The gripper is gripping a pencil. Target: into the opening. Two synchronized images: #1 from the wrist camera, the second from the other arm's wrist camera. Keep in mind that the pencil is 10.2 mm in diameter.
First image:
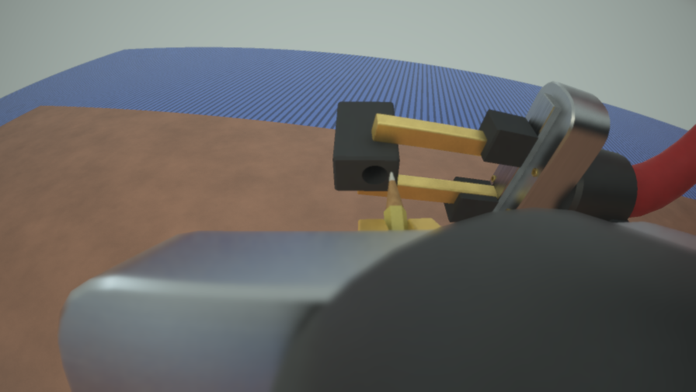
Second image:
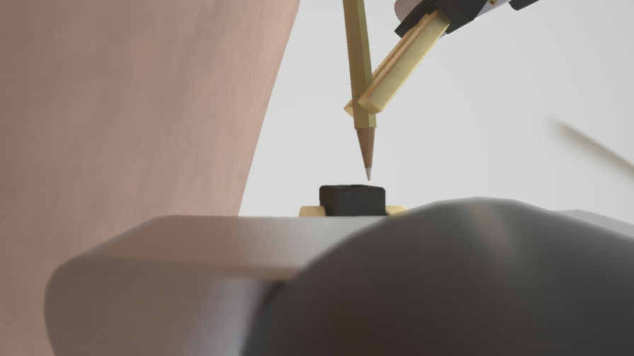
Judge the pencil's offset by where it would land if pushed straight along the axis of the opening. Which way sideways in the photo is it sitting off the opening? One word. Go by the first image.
right

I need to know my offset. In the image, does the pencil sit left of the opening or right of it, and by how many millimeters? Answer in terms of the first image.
Right of it, 8.2 mm

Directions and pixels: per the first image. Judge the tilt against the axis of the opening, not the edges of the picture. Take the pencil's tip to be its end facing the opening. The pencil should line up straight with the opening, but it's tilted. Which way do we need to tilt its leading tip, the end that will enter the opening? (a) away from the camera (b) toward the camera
a

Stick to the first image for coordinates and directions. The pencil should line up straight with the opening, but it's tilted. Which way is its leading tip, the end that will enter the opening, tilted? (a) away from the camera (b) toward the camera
b

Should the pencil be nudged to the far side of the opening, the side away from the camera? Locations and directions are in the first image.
Yes

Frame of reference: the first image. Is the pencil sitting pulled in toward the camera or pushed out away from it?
Pulled in toward the camera, 3.7 mm.
